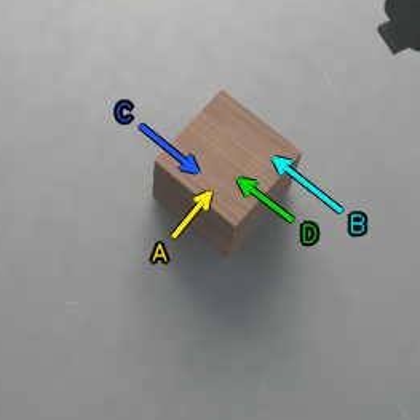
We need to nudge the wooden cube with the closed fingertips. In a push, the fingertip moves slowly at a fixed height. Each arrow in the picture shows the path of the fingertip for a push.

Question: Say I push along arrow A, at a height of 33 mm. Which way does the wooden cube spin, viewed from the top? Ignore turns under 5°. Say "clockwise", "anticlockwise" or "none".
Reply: none
